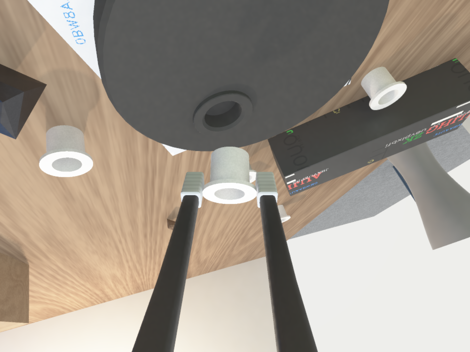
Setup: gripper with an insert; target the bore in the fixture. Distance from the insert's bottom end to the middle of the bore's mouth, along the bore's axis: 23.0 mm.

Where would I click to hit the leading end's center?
[229, 156]
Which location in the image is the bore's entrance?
[224, 117]
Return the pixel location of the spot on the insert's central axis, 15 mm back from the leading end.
[229, 182]
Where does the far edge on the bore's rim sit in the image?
[227, 127]
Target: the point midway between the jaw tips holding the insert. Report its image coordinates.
[229, 179]
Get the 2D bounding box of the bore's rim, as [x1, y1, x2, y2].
[205, 103, 242, 129]
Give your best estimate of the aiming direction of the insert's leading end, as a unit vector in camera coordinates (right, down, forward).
[0.00, -0.90, 0.44]
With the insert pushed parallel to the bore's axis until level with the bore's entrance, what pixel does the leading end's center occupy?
[217, 122]
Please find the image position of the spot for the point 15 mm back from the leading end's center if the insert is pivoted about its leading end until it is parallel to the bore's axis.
[238, 181]
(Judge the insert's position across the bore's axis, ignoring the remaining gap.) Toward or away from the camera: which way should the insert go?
Toward the camera
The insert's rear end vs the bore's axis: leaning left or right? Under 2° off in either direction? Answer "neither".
left
